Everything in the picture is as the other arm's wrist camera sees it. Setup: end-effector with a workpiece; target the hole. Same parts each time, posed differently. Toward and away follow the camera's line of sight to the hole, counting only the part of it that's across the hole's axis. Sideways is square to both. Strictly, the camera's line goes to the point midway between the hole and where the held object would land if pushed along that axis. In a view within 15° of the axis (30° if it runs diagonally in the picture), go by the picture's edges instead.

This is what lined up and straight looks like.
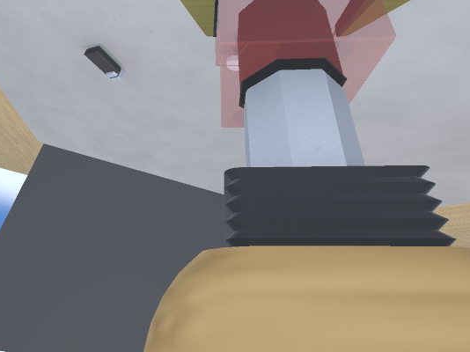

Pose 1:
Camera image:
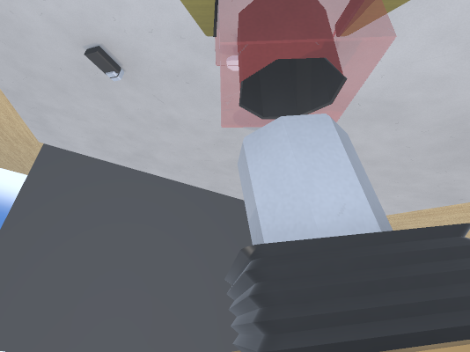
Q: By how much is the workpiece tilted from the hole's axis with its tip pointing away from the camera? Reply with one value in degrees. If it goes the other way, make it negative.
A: 5
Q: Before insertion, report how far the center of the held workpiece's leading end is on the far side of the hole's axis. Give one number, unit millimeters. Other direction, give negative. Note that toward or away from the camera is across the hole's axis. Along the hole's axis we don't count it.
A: -1.3

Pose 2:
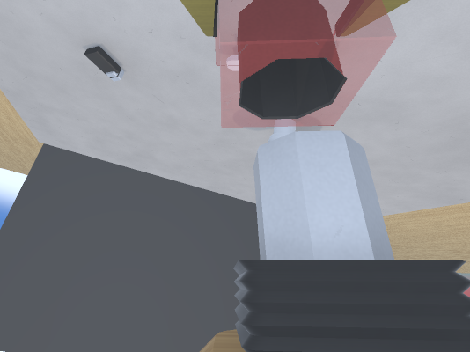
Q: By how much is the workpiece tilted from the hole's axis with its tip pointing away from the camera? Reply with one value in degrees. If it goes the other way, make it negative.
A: 0
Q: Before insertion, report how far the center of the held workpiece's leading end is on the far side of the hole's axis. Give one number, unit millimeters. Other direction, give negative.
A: 2.8

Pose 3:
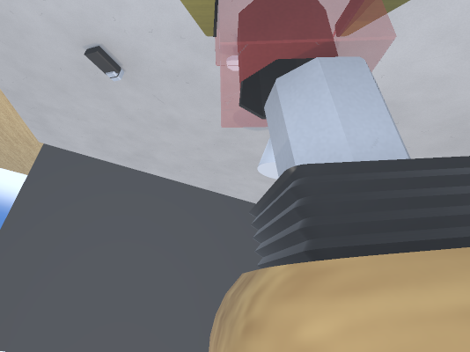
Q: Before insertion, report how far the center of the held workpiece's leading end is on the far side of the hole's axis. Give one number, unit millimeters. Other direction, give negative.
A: -2.7

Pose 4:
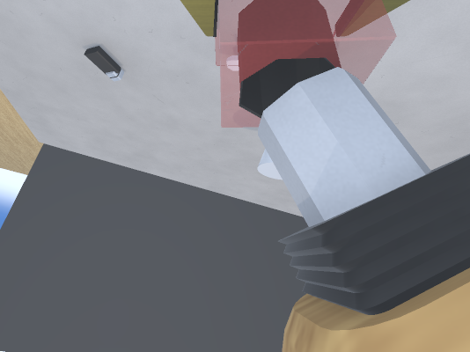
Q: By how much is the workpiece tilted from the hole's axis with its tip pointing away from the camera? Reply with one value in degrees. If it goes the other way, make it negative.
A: -11
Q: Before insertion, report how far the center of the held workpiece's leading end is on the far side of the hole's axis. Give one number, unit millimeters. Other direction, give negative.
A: -3.6
